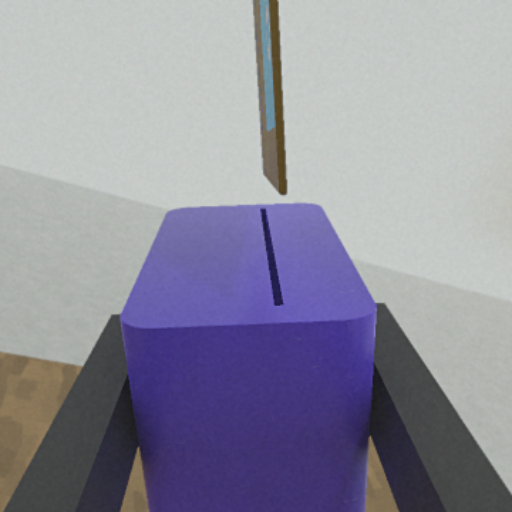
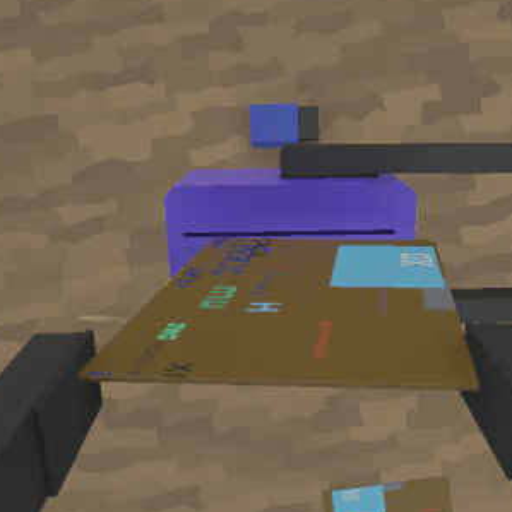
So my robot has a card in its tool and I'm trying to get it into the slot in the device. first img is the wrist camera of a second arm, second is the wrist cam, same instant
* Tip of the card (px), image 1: (271, 182)
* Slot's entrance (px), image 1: (269, 245)
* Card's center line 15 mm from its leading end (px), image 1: (265, 71)
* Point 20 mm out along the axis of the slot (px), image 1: (265, 118)
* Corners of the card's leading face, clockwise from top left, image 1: (263, 175), (268, 175), (286, 194), (278, 194)
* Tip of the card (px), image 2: (322, 240)
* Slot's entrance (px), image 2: (289, 233)
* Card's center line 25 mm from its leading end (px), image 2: (313, 266)
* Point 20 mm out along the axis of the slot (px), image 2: (291, 249)
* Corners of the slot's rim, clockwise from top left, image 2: (187, 232), (390, 229), (390, 234), (187, 237)
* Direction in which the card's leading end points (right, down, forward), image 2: [0.07, -0.39, 0.92]
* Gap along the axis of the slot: 11.8 mm
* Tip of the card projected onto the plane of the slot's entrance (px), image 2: (319, 231)
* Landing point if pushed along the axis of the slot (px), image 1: (273, 259)
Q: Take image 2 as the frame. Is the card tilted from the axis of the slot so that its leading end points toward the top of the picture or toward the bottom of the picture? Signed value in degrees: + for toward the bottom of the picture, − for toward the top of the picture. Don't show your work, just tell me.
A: -2
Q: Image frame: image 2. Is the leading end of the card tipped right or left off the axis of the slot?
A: Right
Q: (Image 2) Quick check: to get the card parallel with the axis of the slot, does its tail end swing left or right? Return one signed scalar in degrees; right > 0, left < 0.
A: 8
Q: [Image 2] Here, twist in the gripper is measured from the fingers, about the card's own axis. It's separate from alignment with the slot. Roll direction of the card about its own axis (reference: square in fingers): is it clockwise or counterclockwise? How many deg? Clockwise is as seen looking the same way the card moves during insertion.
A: 0 deg
